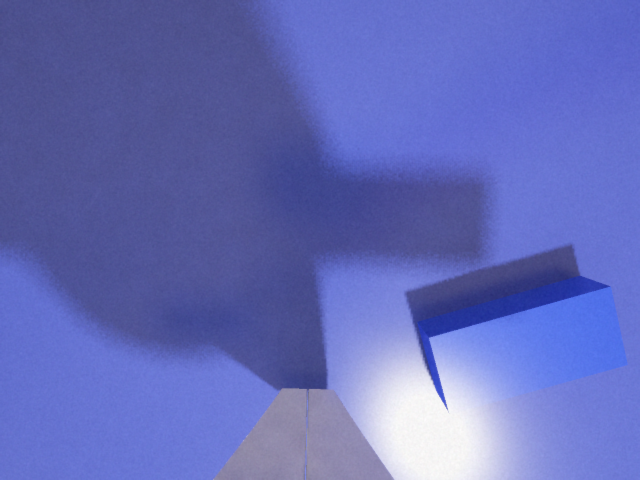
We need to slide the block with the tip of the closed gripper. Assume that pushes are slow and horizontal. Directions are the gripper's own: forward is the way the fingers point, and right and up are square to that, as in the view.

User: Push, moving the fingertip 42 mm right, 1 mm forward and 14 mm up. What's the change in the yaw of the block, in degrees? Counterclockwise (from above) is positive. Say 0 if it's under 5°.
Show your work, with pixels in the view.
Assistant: The push goes from (307, 397) to (473, 350).
In the view, it goes mostly right.
The center of mass is at (517, 342). Projected to the push's height, it's at (513, 339).
The push's line passes through the center of mass.
Pushing right, through the center of mass, slides it with almost no turn.
Answer: 0
